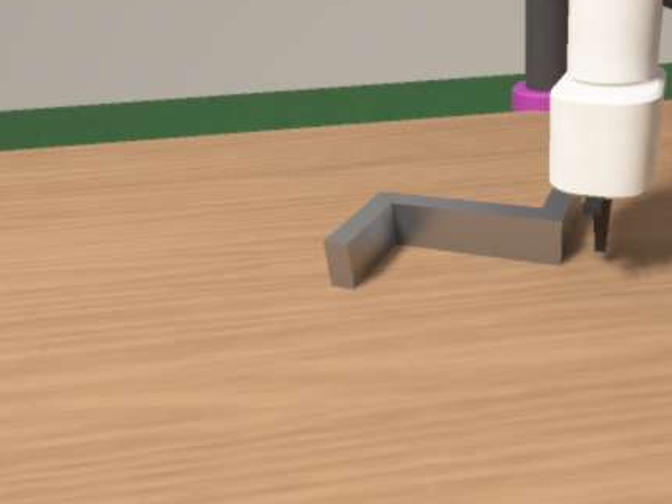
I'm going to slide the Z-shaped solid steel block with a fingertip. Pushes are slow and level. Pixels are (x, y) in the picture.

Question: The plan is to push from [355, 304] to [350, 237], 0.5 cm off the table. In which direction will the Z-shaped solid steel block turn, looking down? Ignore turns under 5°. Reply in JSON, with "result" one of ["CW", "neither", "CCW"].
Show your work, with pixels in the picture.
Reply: In the picture, it goes mostly up.
The center of mass is at [466, 226]. Projected to the push's height, it's at [467, 241].
The push's line passes left of the center of mass.
Pushing up, left of the center of mass, turns it clockwise.
Answer: {"result": "CW"}
